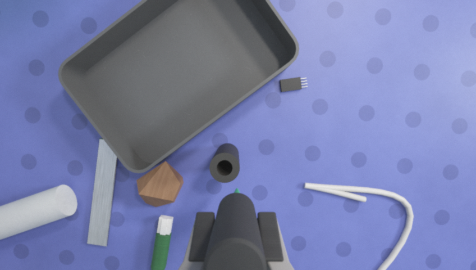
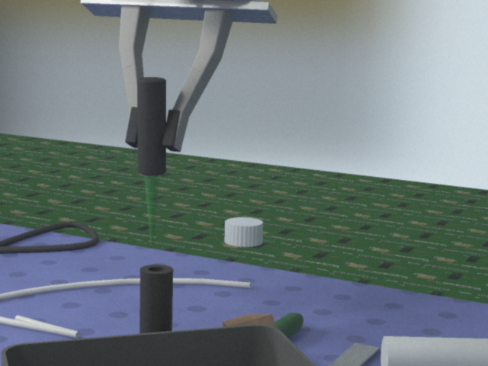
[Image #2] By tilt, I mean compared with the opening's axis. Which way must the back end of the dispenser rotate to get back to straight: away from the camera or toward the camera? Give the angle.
Away from the camera, 3.1°
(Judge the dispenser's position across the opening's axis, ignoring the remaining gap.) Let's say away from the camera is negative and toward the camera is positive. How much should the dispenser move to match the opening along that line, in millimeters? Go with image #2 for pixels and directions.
+15 mm
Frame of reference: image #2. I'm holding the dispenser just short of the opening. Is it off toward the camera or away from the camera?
It's off away from the camera.
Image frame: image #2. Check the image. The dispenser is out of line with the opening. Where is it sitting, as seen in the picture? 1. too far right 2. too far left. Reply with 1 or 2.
2
